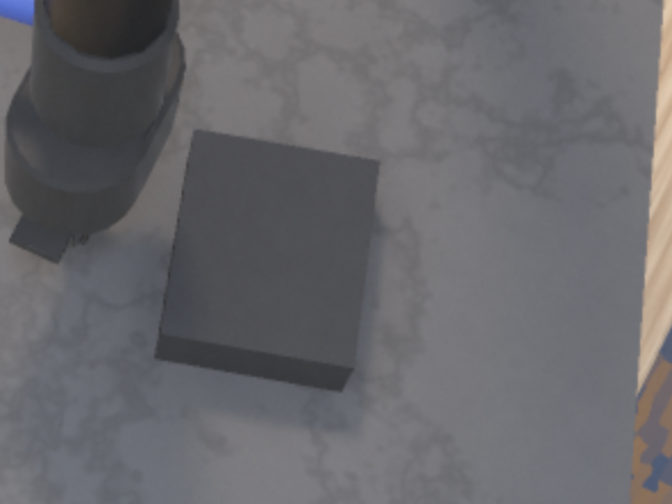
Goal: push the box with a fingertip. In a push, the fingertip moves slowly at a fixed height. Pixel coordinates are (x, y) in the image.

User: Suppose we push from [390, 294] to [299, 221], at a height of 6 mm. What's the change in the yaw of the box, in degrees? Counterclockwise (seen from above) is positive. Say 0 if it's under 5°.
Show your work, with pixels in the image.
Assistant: In the image, it goes mostly left.
The center of mass is at [267, 259]. Projected to the push's height, it's at [264, 268].
The push's line passes above the center of mass.
Pushing left, above the center of mass, turns it counterclockwise.
Answer: 18
